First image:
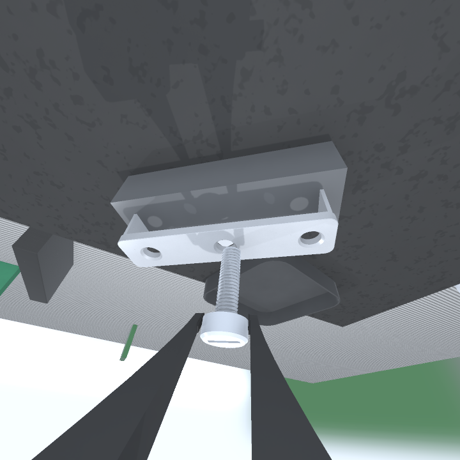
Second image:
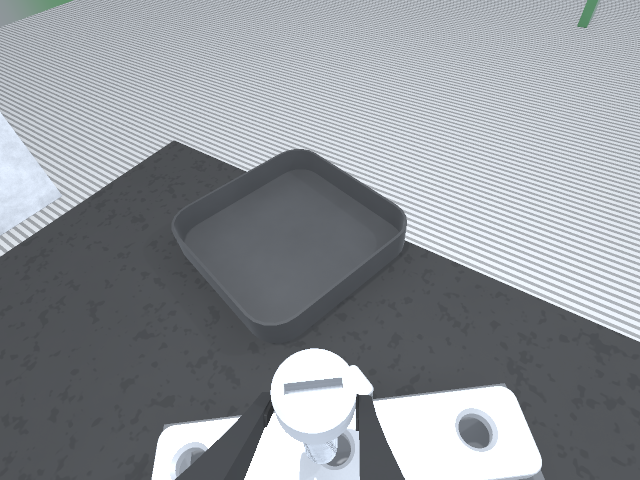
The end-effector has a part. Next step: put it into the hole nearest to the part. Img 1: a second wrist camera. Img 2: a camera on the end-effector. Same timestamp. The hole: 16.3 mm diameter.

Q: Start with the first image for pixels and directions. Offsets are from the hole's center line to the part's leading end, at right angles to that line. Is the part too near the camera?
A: Yes

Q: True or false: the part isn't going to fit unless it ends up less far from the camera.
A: False

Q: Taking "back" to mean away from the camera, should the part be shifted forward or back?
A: back

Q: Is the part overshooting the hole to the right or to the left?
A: right

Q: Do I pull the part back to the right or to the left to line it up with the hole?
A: left

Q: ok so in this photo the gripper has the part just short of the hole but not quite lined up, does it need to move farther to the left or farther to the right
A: farther to the left

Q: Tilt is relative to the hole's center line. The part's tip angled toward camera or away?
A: toward

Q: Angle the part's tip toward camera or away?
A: away

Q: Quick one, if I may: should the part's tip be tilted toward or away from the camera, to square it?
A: Away
